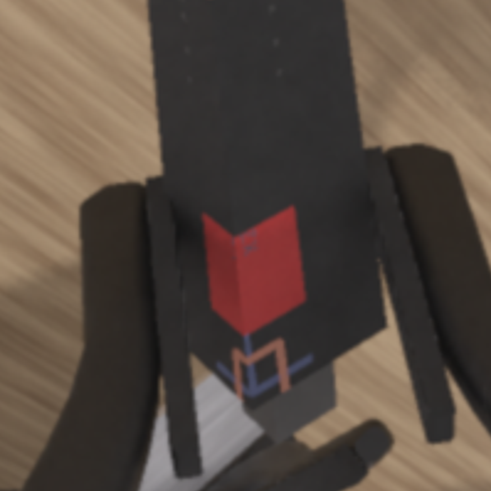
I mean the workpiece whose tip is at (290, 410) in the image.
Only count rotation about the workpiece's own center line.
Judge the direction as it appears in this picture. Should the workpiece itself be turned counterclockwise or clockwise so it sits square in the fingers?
clockwise
